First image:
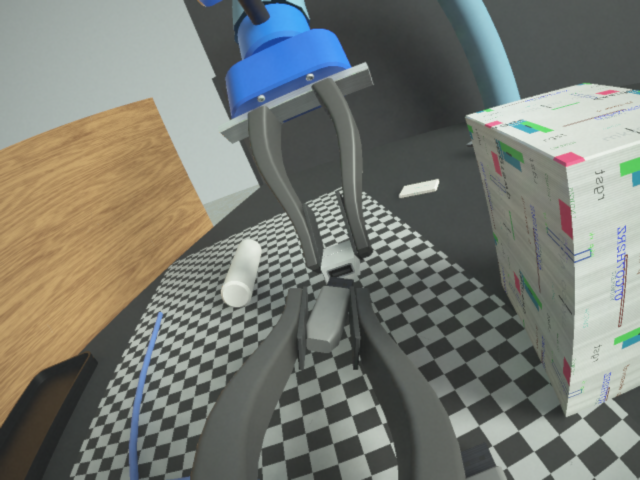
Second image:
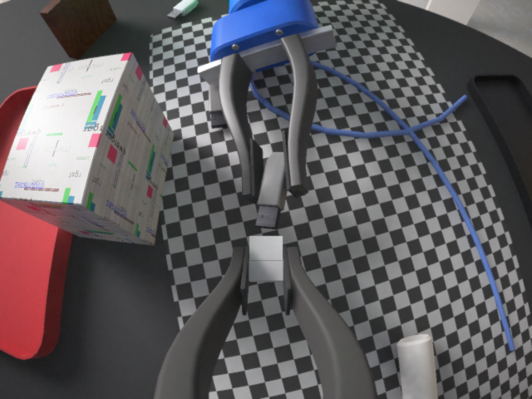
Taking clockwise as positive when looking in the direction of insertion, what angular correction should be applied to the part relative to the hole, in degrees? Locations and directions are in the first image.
-22.0°

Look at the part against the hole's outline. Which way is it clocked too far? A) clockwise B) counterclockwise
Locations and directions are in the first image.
A

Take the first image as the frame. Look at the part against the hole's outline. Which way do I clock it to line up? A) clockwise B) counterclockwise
B

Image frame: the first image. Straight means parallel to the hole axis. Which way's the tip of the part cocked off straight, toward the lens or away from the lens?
Toward

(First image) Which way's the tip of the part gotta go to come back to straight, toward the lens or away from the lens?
Away

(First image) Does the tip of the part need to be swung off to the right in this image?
No.

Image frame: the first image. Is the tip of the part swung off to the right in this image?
Yes.

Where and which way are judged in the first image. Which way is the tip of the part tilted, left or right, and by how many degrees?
Right, 10.3 degrees

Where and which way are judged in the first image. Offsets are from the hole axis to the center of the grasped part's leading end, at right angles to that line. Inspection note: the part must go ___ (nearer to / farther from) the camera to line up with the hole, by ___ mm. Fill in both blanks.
Nearer to, 2 mm

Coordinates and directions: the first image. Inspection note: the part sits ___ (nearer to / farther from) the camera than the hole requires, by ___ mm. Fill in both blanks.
Farther from, 2 mm
